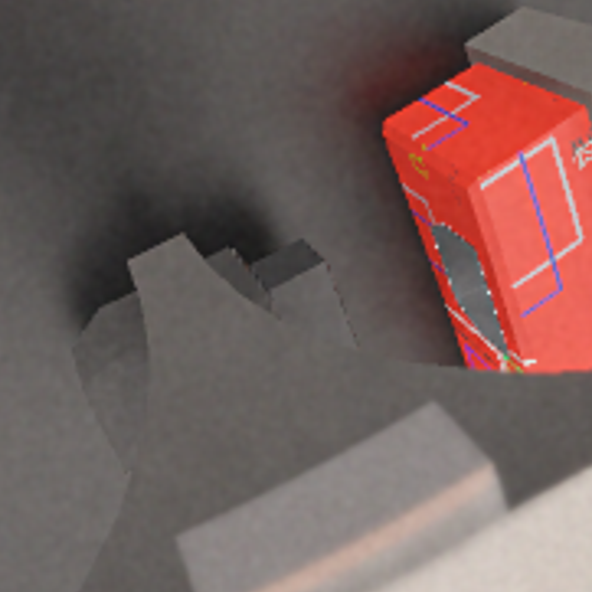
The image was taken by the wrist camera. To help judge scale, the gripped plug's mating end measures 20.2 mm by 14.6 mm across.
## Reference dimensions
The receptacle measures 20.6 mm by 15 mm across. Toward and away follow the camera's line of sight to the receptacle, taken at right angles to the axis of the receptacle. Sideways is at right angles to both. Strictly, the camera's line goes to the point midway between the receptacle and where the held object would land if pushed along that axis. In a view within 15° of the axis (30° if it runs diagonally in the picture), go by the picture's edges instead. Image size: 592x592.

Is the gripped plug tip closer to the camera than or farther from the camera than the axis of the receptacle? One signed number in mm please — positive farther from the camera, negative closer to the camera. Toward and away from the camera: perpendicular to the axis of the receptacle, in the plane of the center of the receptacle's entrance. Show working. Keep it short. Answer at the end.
Leading end at [329, 298], receptacle at [468, 284]
Gap along the axis ≈ 18.0 mm
Pushed straight in, it lands at [438, 234]
Its miss has a component of 0.5 px farther from the camera
Scale that way ≈ 1.83 px/mm
Offset = 0.5 / 1.83 = 0.3 mm
=> 0.3
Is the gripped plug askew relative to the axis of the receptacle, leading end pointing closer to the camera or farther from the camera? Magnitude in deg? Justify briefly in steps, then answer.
If it were straight, the gripped plug would be seen about 82° from end-on
It's seen about 81° from end-on
Its back end leans 82 - 81 = 1° closer to the camera, so its leading end points farther from the camera
=> Farther, 1°
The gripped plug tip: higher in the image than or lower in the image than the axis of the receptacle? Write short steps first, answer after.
Leading end at [329, 298], receptacle at [468, 284]
Gap along the axis ≈ 18.0 mm
Pushed straight in, it lands at [438, 234]
Its miss has a component of 58.7 px up in the image
Scale that way ≈ 6.76 px/mm
Offset = 58.7 / 6.76 = 8.7 mm
=> Higher
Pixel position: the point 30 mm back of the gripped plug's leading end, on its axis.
[134, 394]
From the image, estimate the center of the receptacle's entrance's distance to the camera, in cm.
14.8 cm
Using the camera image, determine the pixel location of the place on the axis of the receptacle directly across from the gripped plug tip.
[358, 351]
